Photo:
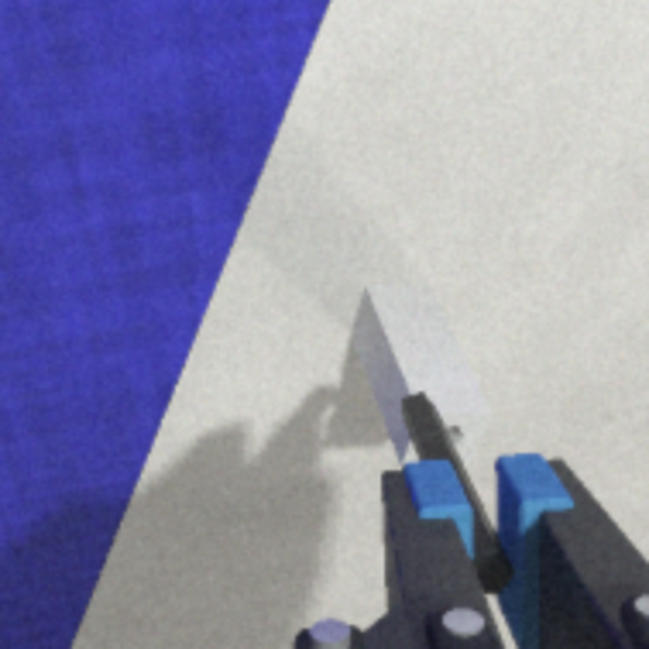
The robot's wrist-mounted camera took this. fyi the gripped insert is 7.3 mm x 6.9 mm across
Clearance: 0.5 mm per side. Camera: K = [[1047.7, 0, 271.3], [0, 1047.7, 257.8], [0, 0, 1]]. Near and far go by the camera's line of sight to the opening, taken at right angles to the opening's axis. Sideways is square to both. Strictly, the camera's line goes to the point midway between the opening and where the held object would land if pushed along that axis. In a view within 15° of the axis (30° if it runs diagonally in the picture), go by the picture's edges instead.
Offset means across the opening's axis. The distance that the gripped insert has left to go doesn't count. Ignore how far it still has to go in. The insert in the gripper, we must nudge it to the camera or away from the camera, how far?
Away from the camera, 19.5 mm.
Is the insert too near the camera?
Yes
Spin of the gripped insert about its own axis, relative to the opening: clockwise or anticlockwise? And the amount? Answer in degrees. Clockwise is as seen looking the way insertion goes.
Unclear from this view: somewhere between 23.0° clockwise and 18.0° anticlockwise. I'd look again from closer, or from another side.
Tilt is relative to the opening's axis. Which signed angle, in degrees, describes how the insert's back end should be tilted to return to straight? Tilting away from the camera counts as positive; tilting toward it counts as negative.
+27.9°
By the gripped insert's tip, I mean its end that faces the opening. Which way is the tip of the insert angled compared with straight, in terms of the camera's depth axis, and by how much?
Away from the camera, 27.9°
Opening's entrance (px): [446, 439]
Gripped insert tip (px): [417, 407]
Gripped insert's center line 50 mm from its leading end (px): [468, 525]
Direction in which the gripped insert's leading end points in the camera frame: [-0.03, -0.24, 0.97]
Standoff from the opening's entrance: 3.8 mm
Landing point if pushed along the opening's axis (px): [411, 393]
